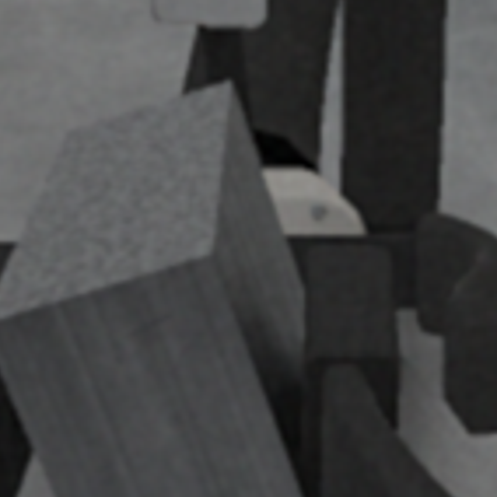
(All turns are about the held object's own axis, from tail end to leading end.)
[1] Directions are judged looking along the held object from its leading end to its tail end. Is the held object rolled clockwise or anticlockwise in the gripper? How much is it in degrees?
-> 18 deg clockwise

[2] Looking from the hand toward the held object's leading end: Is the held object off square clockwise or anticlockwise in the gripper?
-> Anticlockwise

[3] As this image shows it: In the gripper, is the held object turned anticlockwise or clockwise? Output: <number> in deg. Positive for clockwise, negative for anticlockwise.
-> -18
